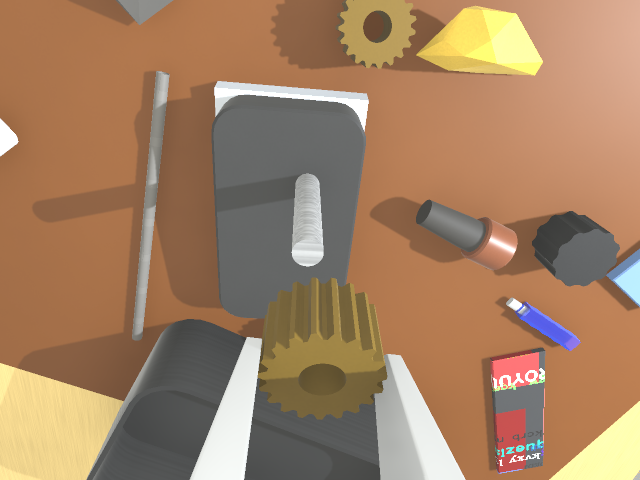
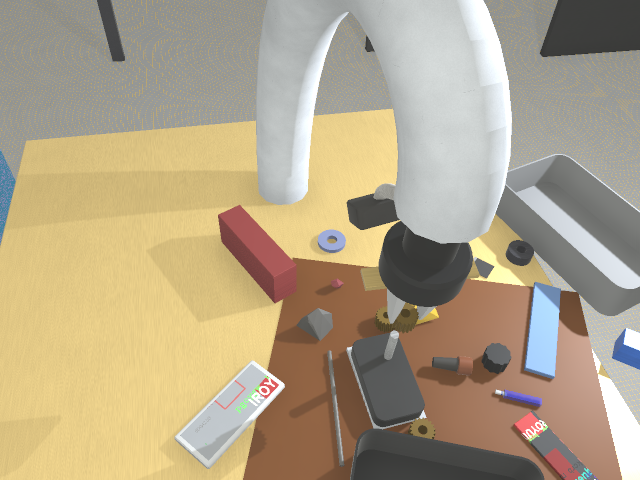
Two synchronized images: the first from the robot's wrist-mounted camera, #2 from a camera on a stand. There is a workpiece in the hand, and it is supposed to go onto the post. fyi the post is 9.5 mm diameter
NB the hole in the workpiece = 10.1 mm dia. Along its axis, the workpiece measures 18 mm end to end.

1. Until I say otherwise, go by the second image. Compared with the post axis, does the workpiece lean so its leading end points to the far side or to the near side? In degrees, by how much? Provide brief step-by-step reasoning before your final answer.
If it were straight, the workpiece would be seen about 33° from end-on
It's seen about 31° from end-on
Its back end leans 33 - 31 = 2° to the near side, so its leading end points to the far side
Answer: far side, 2 deg

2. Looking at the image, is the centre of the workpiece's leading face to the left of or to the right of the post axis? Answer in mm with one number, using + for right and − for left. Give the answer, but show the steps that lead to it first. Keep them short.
Leading end at [402, 321], post at [394, 334]
Gap along the axis ≈ 28.1 mm
Pushed straight on, it lands at [398, 335]
Its miss has a component of 3.4 px right
Scale that way ≈ 0.95 px/mm
Offset = 3.4 / 0.95 = 3.6 mm
Answer: 3.6

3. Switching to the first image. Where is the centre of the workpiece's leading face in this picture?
[321, 321]

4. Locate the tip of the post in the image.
[307, 253]

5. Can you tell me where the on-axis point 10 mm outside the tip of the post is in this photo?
[307, 272]

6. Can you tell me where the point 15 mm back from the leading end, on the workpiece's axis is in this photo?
[322, 370]

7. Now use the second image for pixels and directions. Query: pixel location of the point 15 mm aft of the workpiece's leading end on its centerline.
[405, 314]

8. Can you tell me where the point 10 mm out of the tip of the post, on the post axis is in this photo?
[396, 329]

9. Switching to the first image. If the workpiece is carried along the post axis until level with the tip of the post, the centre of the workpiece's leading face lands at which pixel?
[318, 258]
